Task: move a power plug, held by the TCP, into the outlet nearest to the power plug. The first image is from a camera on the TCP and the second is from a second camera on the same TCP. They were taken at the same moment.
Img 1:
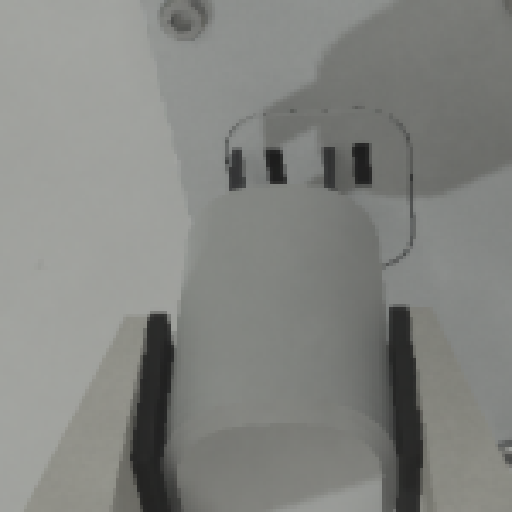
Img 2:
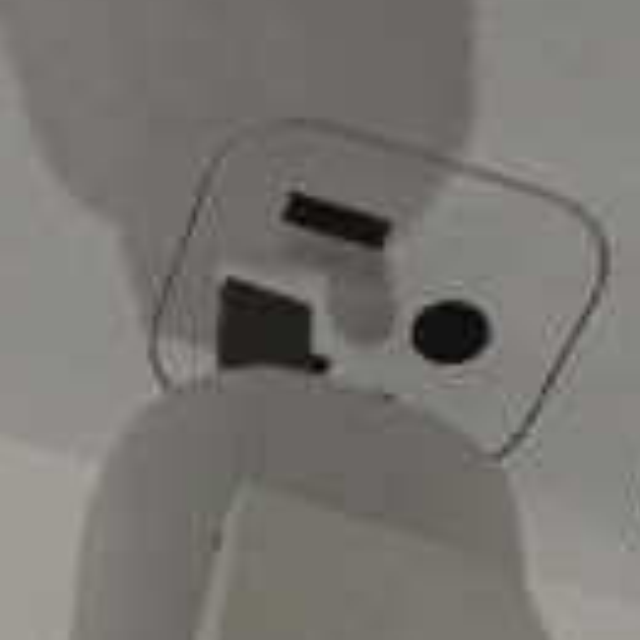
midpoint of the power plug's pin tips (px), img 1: (285, 194)
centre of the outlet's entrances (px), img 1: (322, 195)
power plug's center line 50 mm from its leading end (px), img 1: (282, 458)
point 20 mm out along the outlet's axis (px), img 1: (315, 284)
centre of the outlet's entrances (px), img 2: (374, 311)
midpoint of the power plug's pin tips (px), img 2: (298, 388)
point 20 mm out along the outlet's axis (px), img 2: (377, 498)
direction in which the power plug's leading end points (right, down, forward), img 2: [-0.02, -0.72, 0.70]
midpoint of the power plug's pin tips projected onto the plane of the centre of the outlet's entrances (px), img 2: (299, 345)
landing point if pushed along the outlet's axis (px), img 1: (287, 174)
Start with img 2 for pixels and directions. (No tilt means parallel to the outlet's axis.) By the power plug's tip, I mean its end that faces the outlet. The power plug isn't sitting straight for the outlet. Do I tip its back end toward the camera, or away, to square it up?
Away
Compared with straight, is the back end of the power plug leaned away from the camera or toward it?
Toward the camera
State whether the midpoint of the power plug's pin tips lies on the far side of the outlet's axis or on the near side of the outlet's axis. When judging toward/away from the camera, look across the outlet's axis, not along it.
far side
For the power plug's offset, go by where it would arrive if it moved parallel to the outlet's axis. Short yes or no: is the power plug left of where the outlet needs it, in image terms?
Yes
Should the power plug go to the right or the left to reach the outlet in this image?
The right
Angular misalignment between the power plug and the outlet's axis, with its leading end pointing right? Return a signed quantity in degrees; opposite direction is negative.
-1
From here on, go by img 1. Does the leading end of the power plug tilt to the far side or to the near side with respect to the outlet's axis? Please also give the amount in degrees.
far side, 1 degree
